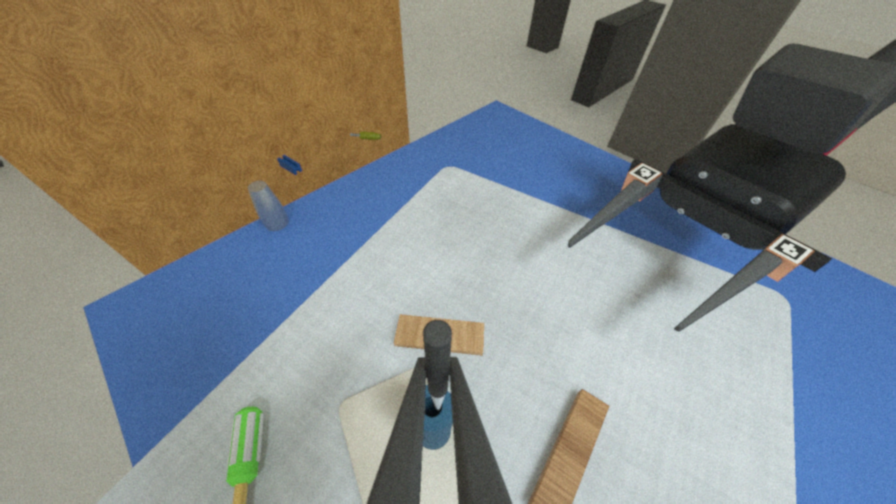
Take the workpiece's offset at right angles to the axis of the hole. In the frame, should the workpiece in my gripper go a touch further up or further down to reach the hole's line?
up
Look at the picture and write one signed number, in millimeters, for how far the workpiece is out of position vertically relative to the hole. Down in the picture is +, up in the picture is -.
+2.1 mm
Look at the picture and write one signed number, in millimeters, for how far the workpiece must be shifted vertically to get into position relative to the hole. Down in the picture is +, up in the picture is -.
-2.1 mm
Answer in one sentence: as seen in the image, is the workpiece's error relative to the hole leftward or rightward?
Its error is rightward.
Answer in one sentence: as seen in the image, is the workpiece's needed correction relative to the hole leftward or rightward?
Its needed correction is leftward.
